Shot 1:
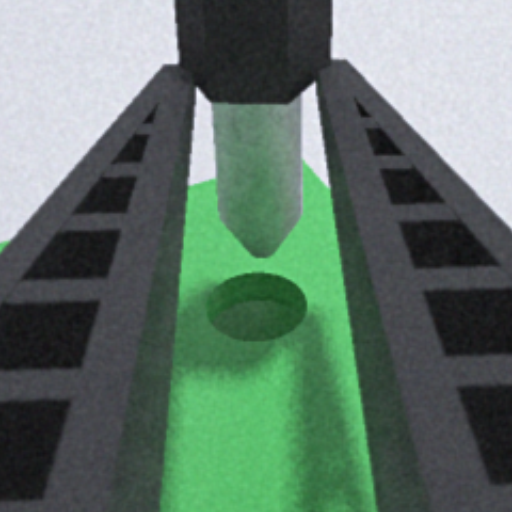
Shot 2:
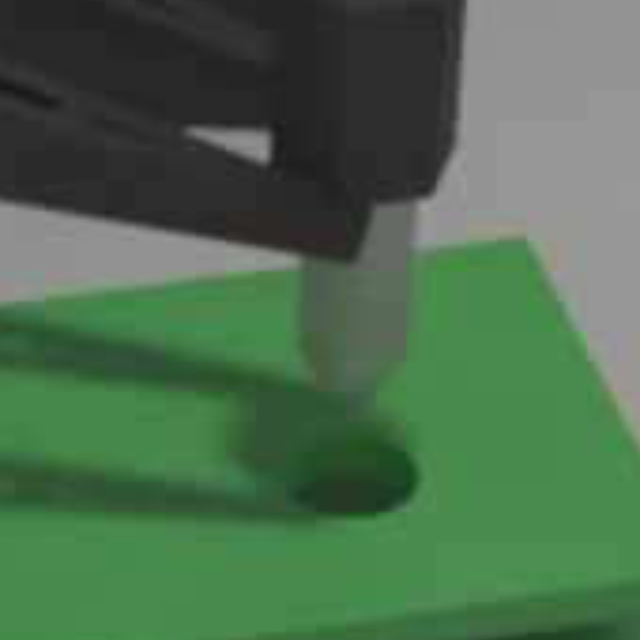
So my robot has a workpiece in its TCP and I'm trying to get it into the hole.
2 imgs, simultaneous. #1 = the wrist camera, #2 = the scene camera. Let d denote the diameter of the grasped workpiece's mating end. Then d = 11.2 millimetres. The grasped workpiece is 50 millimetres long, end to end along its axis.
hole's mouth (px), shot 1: (256, 305)
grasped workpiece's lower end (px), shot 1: (262, 249)
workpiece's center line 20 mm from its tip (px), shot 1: (257, 126)
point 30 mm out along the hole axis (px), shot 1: (249, 127)
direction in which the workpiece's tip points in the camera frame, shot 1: [0.02, 0.84, 0.54]
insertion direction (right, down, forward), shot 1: [0.02, 0.84, 0.54]
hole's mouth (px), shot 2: (350, 475)
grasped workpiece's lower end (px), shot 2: (350, 399)
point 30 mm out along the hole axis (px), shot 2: (363, 229)
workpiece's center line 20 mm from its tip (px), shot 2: (358, 232)
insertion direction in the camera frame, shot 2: [-0.02, 0.73, 0.68]
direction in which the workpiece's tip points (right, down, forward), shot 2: [-0.02, 0.73, 0.68]
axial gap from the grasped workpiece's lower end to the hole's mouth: 10 mm
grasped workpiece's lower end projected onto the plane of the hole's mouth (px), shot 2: (345, 481)
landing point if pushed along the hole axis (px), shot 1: (264, 306)

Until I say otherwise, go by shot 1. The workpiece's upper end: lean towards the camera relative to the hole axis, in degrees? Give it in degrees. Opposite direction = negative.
0

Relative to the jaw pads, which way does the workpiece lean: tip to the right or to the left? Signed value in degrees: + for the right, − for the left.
0
